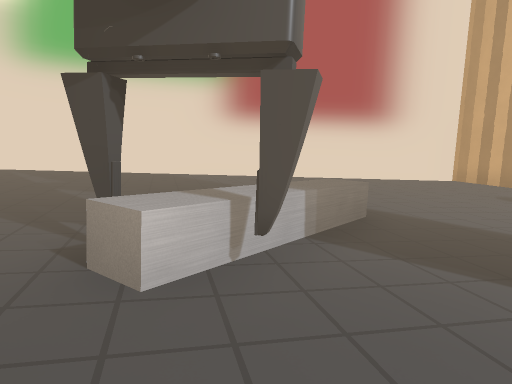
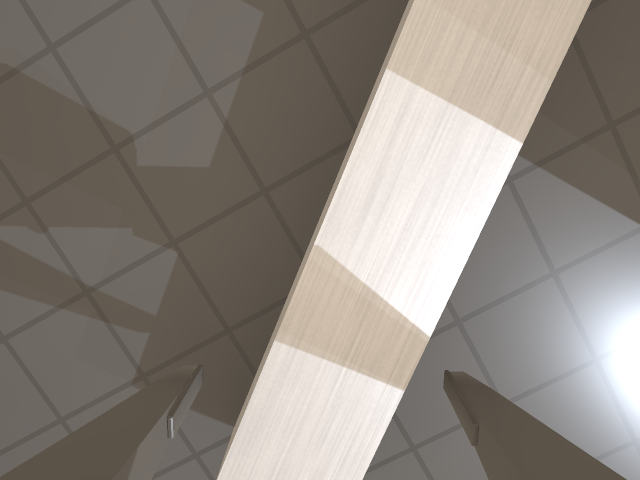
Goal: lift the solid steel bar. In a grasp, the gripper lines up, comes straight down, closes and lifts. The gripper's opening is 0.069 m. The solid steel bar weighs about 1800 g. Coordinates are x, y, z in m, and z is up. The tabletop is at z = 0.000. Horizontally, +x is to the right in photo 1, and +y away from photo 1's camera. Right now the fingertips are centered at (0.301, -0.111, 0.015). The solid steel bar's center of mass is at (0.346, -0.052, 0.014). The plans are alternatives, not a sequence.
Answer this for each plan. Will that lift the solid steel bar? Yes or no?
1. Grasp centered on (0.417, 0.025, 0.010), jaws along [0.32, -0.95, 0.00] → No
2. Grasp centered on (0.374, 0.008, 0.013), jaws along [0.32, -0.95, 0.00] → No
